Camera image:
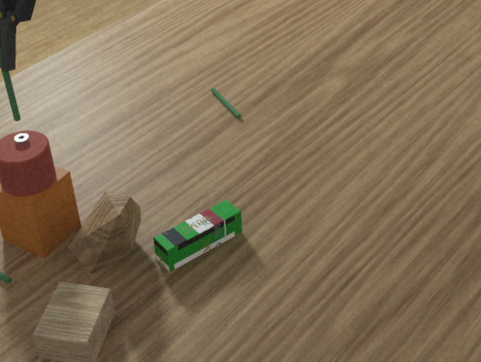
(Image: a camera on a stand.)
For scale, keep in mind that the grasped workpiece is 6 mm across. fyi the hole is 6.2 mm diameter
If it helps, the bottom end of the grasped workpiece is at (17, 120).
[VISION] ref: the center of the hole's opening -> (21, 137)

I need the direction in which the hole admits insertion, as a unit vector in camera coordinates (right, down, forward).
[0.11, 0.80, 0.59]
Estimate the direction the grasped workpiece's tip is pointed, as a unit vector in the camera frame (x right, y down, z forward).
[0.11, 0.80, 0.59]
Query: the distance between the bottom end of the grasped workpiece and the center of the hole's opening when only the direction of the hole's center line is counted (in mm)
18.0 mm
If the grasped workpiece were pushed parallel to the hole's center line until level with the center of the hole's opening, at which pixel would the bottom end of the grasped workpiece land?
(21, 136)
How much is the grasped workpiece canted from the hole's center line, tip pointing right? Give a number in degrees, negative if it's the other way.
0
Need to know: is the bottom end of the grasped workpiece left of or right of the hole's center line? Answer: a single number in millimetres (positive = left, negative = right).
-0.5
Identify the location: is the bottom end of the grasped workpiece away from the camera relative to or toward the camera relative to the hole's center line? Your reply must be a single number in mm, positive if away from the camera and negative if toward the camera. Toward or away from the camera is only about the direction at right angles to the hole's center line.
+1.0
